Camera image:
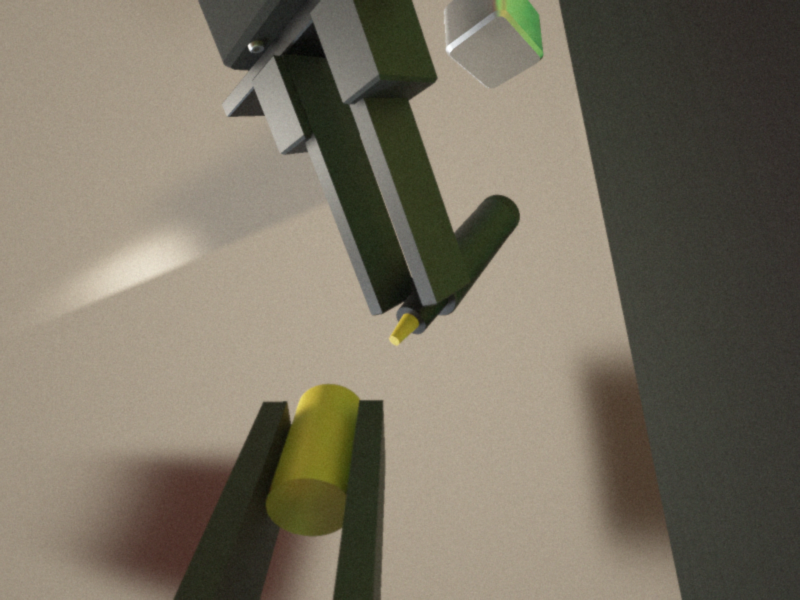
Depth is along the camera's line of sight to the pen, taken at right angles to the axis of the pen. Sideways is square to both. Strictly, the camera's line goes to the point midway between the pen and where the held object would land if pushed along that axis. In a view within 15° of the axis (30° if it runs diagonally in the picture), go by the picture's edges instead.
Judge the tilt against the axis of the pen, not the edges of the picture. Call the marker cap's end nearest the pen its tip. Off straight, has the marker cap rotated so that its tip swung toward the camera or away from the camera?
Away from the camera
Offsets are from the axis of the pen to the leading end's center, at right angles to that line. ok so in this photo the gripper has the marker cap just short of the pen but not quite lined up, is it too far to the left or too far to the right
too far to the left
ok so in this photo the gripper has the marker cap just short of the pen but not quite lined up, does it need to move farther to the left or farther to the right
farther to the right
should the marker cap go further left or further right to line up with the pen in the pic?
further right
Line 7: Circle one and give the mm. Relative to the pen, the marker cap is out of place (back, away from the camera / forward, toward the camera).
Forward, toward the camera, 2 mm
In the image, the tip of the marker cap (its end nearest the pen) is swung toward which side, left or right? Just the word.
left
